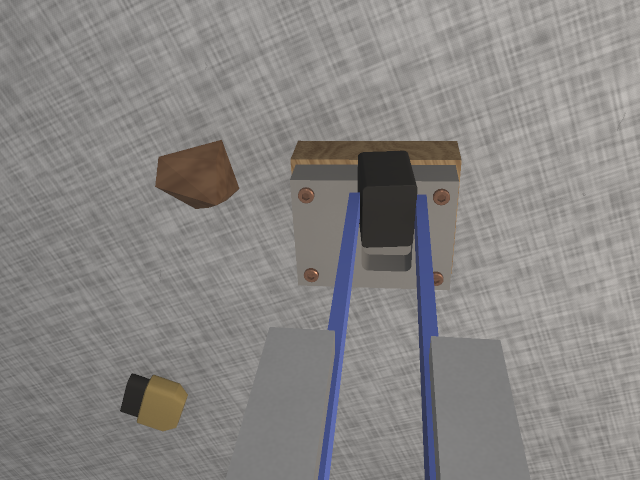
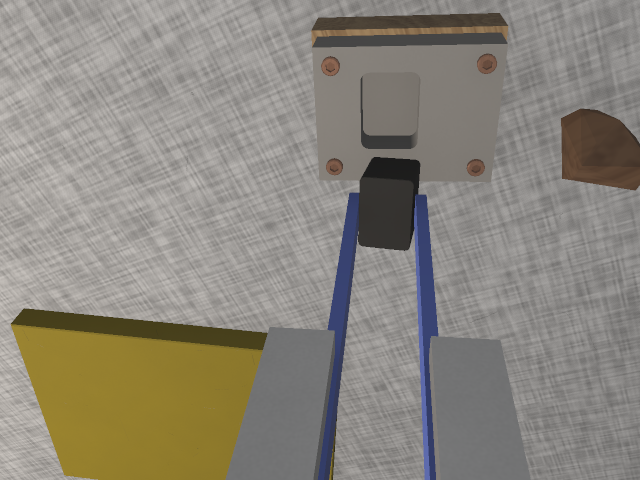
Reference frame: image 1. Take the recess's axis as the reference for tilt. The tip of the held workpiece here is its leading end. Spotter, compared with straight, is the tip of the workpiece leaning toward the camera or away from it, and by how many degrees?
Toward the camera, 7°

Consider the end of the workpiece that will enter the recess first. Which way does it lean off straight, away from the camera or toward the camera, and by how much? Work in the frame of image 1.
Toward the camera, 7°

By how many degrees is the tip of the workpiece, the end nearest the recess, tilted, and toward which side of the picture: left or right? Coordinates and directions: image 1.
7° to the left

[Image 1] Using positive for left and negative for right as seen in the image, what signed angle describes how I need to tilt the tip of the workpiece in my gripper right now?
-7°

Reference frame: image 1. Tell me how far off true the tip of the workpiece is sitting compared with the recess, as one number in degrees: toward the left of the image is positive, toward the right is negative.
7°

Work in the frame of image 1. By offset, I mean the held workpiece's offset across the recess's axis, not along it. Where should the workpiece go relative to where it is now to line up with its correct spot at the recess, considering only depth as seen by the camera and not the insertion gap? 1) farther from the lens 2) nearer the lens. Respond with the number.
1

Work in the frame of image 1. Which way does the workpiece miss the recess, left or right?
left

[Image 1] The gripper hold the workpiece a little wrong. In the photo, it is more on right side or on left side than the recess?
Left side

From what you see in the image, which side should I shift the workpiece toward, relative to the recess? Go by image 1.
The right
